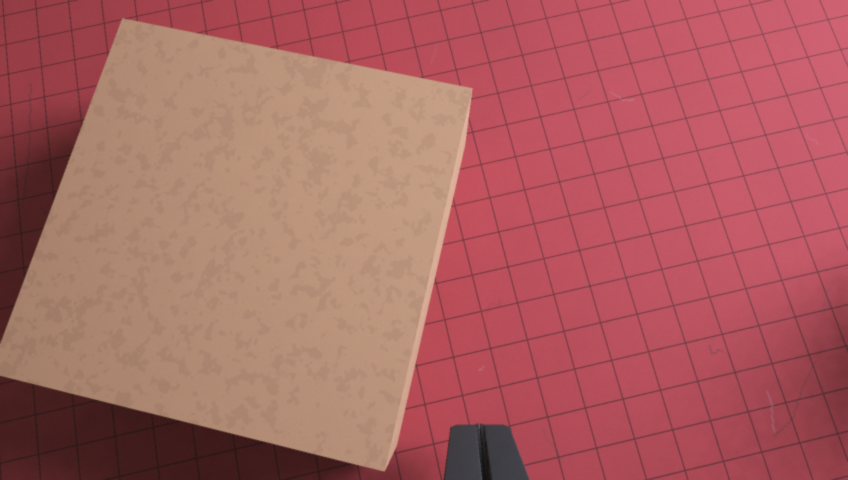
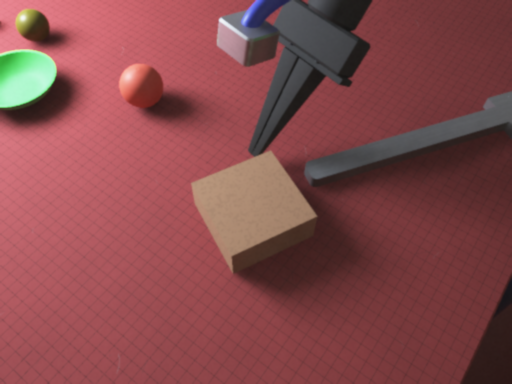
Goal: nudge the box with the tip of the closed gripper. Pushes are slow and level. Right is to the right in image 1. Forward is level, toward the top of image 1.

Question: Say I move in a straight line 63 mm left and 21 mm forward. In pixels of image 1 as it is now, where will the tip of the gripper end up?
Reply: (226, 343)

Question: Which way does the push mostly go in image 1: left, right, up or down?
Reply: left

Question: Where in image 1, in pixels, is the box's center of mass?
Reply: (265, 240)

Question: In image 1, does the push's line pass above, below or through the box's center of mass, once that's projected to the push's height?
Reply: Below it

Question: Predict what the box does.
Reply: It slides, and turns clockwise by about 35° (seen from above).
